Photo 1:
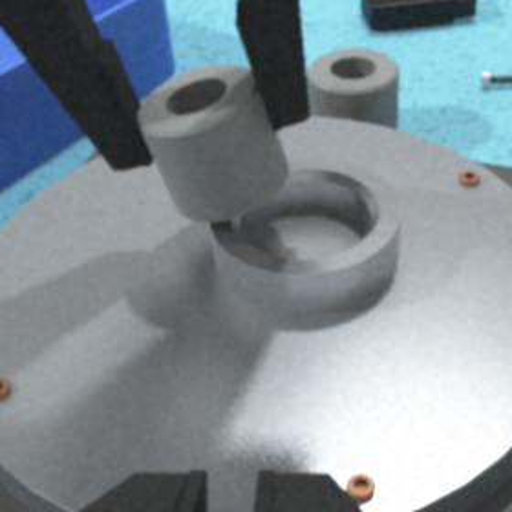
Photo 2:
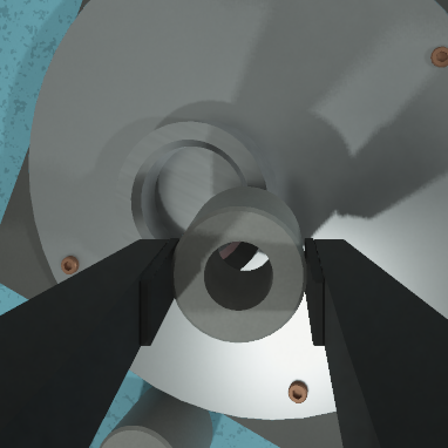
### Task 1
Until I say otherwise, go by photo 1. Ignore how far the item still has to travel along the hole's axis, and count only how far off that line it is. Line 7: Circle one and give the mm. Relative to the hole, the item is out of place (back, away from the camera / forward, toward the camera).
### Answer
Back, away from the camera, 8.8 mm
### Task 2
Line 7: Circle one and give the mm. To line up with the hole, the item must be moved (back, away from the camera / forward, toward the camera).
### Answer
Forward, toward the camera, 8.8 mm
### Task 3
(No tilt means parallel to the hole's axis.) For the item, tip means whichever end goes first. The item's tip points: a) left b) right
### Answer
b
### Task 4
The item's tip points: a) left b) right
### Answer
b
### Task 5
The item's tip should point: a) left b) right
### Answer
a
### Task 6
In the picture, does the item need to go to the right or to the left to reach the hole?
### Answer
It needs to go to the right.
